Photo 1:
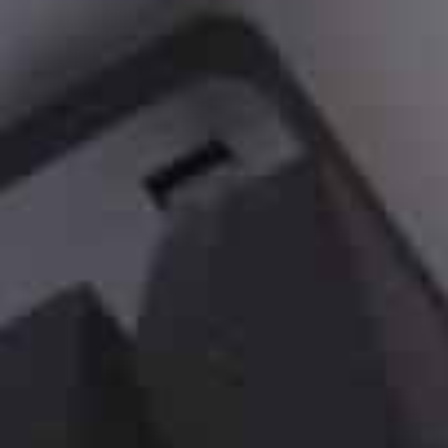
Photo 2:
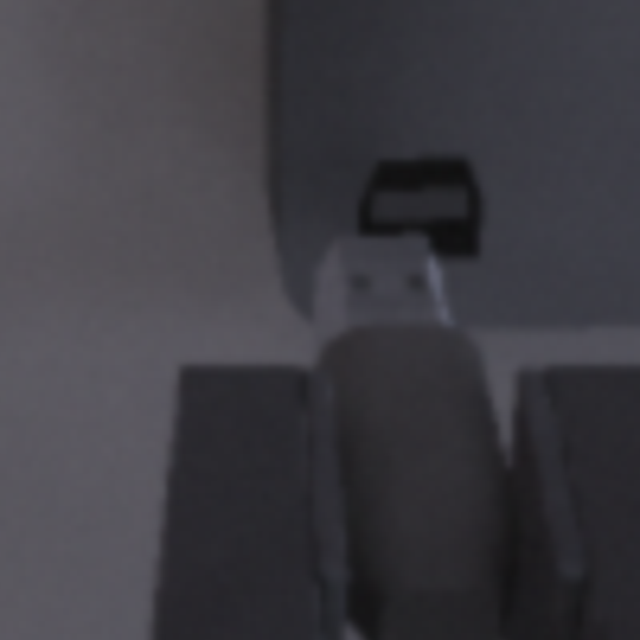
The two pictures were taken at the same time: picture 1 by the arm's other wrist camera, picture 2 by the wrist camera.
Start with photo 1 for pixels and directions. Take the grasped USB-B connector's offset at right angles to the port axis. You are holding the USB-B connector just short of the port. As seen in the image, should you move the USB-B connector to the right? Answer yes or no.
No
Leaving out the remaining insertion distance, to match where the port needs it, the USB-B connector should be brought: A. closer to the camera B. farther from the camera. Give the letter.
B
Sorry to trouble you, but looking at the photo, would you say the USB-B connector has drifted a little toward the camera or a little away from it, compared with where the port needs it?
toward
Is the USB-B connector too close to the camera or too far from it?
Too close
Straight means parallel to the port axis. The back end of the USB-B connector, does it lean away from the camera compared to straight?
No
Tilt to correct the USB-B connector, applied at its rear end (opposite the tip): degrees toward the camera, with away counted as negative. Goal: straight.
-5°
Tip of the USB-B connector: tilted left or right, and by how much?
Right by 3°
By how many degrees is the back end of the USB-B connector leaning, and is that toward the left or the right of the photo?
3°, toward the left.
